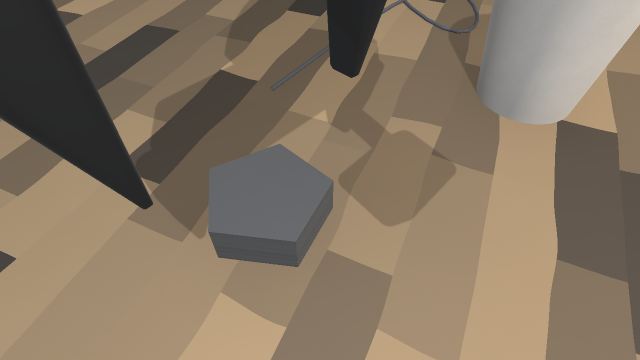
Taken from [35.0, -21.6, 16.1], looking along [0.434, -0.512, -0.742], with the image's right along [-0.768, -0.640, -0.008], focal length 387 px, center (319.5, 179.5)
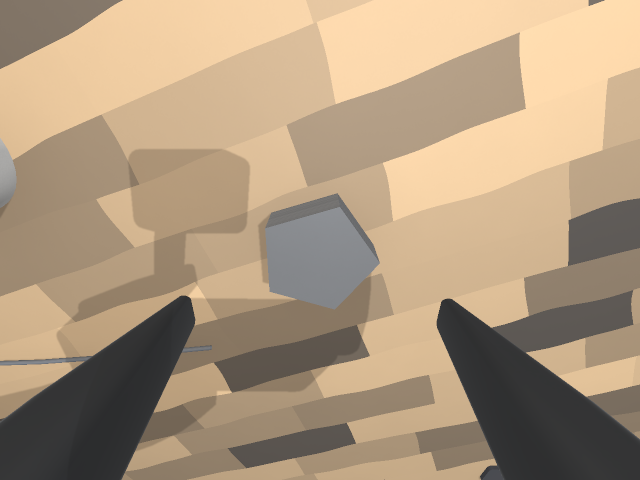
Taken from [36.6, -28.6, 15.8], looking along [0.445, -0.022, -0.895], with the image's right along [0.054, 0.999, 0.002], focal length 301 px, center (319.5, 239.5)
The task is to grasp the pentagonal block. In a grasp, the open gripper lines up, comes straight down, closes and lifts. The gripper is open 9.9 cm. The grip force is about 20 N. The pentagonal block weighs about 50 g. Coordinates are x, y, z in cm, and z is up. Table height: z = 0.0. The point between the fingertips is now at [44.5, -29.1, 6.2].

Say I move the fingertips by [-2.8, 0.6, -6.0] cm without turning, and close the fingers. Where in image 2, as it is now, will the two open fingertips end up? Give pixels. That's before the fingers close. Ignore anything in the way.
[233, 195] and [417, 198]

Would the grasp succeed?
No.
